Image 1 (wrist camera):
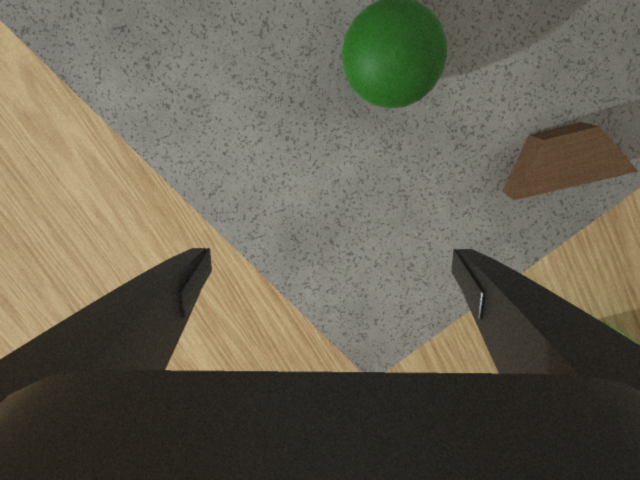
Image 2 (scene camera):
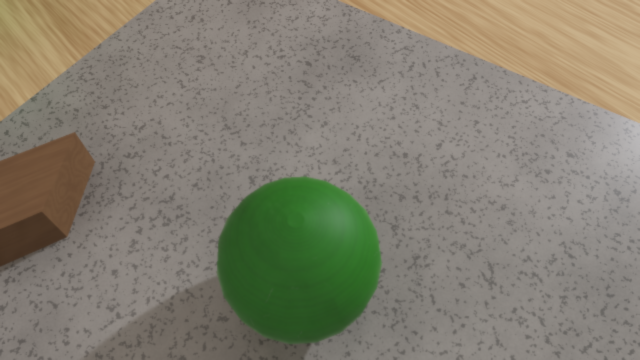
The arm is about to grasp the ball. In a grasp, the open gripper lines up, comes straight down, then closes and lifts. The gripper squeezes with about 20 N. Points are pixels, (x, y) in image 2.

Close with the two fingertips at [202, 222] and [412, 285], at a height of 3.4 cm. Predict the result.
It's held firmly, and lifts cleanly.
